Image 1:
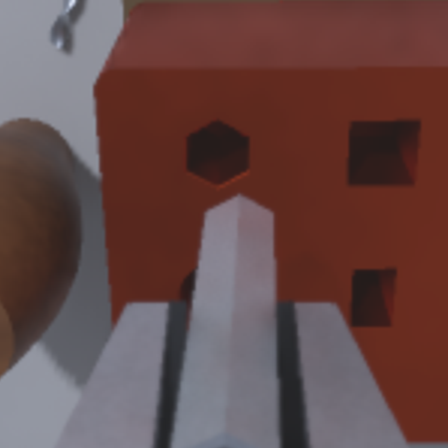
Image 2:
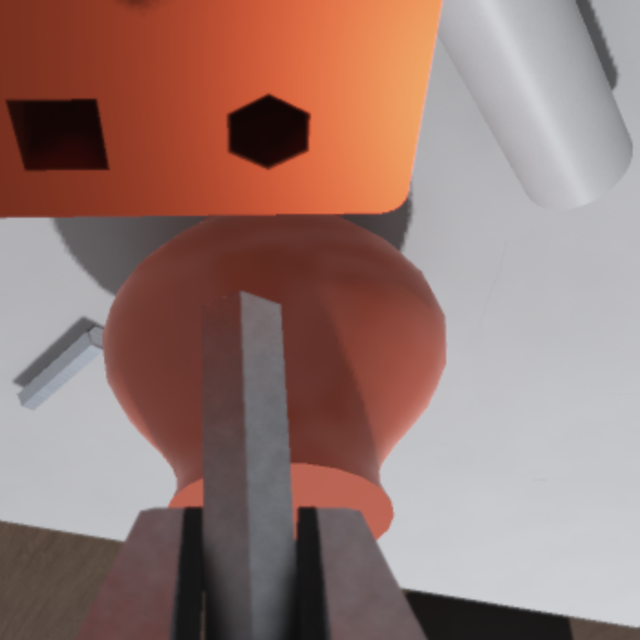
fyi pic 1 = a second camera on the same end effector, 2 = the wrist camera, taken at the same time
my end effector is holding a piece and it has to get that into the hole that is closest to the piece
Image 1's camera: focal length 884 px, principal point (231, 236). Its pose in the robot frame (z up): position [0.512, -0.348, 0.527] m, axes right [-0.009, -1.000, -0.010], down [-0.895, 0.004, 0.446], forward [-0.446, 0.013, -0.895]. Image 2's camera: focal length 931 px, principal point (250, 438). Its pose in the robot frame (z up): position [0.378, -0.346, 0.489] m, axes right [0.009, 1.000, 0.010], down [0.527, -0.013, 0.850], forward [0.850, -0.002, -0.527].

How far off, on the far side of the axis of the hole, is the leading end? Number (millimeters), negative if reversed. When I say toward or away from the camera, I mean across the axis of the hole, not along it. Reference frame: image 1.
-1

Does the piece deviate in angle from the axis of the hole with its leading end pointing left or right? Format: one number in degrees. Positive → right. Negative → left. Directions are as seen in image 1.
+1

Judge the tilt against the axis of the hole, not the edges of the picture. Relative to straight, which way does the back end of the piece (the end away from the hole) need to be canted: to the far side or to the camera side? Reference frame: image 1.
Far side

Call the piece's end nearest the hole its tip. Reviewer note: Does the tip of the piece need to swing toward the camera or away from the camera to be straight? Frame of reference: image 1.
The tip needs to swing 2° toward the camera.

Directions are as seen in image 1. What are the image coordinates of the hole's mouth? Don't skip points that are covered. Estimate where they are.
(217, 154)

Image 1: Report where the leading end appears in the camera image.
(239, 228)

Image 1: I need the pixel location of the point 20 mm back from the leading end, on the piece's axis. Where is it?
(235, 301)

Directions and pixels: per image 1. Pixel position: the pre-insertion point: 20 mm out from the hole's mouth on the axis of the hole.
(213, 206)

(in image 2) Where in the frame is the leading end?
(240, 314)

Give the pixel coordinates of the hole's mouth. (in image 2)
(268, 133)

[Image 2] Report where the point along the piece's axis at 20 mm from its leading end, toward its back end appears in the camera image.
(246, 469)

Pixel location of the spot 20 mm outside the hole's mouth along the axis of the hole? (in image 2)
(271, 248)

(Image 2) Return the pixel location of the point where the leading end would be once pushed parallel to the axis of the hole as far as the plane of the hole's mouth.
(239, 139)

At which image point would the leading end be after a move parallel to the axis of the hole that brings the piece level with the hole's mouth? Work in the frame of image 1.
(239, 148)
